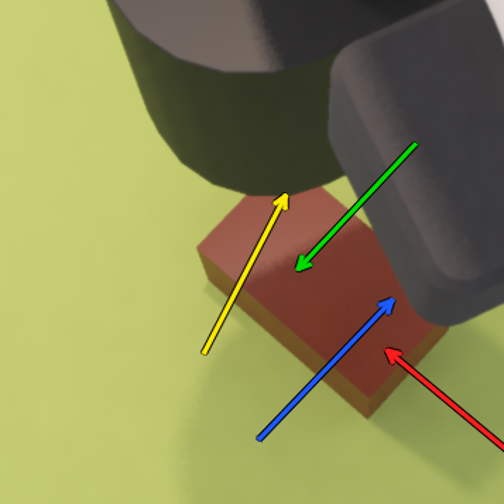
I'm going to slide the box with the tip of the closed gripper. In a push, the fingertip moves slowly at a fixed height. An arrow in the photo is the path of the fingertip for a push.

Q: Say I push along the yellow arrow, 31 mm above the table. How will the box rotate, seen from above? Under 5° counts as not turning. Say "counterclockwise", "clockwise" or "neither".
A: clockwise
